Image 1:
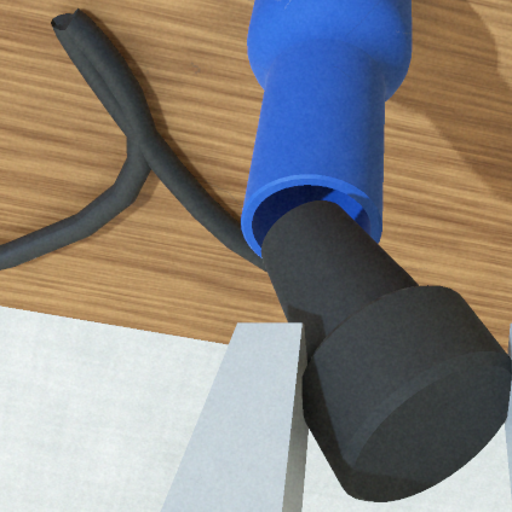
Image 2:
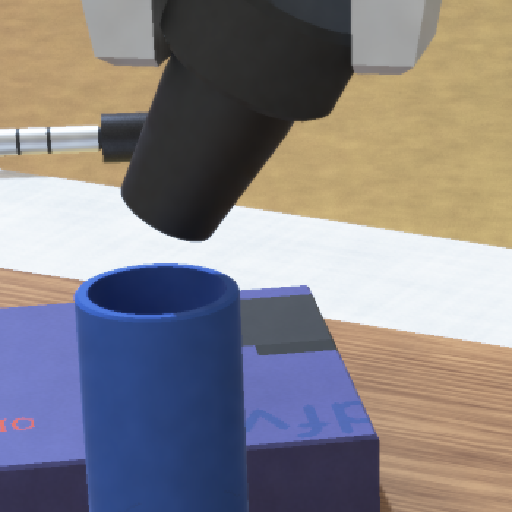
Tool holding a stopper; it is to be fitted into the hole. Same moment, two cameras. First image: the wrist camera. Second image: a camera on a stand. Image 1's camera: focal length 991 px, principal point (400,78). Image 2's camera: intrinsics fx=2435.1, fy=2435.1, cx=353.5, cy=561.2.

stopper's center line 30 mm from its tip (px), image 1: (423,415)
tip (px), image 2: (166,210)
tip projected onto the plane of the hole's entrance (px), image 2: (170,272)
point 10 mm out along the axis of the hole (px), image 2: (152,209)
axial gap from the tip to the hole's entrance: 7.8 mm
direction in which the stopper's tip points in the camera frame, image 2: [-0.47, 0.73, 0.50]
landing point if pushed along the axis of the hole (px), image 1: (309,195)
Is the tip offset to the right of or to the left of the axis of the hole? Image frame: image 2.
right
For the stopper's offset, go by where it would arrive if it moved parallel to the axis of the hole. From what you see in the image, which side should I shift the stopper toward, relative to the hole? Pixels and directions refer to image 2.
The left
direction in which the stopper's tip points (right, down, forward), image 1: [-0.50, -0.54, 0.68]
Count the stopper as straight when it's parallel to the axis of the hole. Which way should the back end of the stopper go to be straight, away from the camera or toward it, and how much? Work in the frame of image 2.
Away from the camera, 11 degrees.
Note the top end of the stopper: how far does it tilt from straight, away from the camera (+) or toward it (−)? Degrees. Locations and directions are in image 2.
-11°
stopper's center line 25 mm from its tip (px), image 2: (260,37)
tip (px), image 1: (304,237)
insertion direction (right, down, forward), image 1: [0.00, -0.60, 0.80]
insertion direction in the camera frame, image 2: [0.02, 0.90, 0.45]
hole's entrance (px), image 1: (311,228)
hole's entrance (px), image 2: (156,289)
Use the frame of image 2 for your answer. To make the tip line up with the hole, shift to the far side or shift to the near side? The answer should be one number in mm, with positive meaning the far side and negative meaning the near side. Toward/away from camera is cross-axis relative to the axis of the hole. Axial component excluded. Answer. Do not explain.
-6.1
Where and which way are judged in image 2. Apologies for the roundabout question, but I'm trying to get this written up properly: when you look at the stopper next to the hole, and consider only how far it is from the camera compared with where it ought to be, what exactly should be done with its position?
Move it closer to the camera
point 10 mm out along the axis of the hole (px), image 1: (306,283)
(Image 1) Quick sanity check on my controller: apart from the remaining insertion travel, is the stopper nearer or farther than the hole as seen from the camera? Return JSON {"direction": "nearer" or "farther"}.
{"direction": "nearer"}
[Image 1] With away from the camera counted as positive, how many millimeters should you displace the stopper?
6.3 mm
